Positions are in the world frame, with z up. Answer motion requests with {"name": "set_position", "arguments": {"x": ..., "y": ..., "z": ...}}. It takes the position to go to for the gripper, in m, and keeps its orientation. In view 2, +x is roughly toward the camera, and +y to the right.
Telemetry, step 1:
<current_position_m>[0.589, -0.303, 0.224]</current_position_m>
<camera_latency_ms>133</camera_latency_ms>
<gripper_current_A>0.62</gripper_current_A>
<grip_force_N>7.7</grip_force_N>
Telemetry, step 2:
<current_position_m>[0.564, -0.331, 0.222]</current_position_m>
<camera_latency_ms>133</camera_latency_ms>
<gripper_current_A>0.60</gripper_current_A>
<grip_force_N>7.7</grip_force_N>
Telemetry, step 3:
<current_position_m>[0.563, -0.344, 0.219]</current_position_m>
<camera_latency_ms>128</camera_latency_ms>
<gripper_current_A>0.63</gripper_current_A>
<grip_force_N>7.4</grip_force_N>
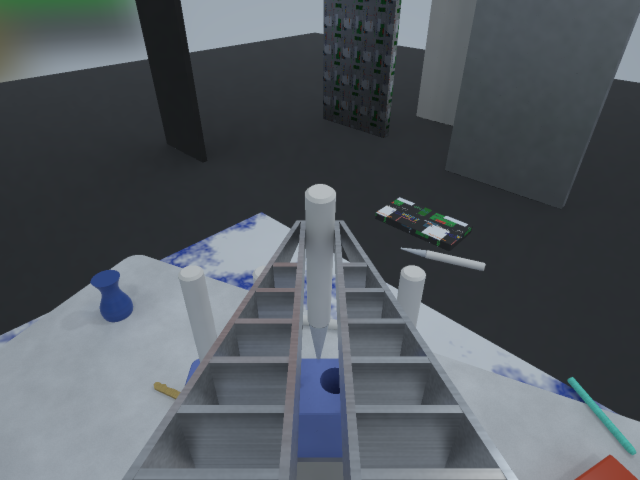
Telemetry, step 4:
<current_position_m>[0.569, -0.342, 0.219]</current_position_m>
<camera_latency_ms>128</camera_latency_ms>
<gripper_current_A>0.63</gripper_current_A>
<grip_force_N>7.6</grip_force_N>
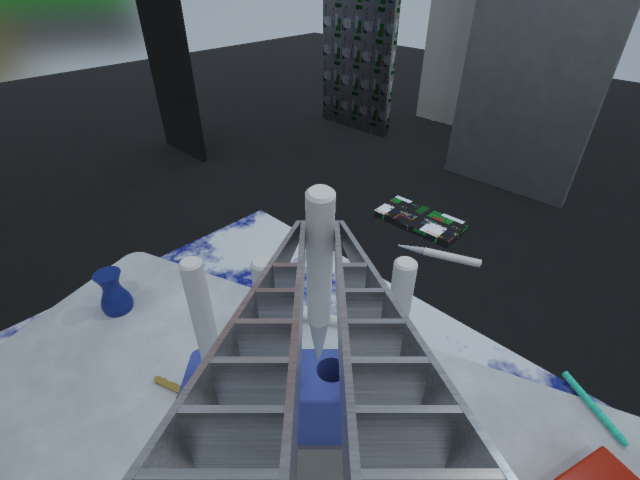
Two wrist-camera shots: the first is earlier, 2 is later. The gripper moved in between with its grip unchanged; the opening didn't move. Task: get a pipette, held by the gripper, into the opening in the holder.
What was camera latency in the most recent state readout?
128 ms
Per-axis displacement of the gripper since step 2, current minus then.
[0.005, -0.011, -0.003]
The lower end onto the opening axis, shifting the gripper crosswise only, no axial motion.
{"name": "set_position", "arguments": {"x": 0.567, "y": -0.336, "z": 0.219}}
